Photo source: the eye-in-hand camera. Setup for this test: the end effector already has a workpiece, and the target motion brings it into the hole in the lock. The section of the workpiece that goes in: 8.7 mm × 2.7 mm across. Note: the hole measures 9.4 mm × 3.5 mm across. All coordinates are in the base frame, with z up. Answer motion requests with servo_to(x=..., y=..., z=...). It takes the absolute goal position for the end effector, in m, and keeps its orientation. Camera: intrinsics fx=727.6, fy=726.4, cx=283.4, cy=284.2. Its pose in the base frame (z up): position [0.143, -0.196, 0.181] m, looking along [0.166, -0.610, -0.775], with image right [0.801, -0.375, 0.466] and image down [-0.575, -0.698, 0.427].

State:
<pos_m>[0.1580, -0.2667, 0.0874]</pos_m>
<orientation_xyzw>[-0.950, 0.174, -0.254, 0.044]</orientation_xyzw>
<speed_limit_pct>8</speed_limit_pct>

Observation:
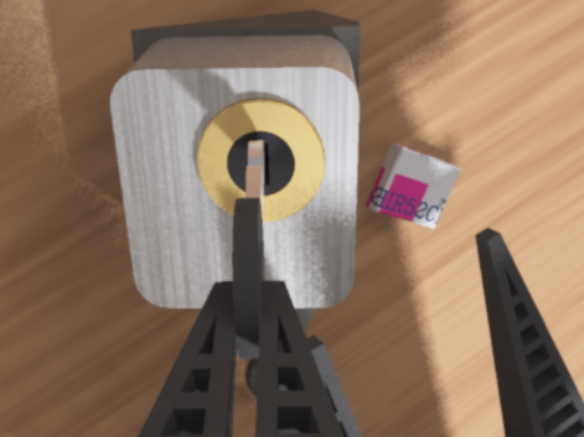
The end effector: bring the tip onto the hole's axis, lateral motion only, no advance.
servo_to(x=0.1565, y=-0.2712, z=0.0877)

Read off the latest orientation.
[-0.950, 0.174, -0.254, 0.044]

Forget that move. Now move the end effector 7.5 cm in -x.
servo_to(x=0.0830, y=-0.2667, z=0.0874)
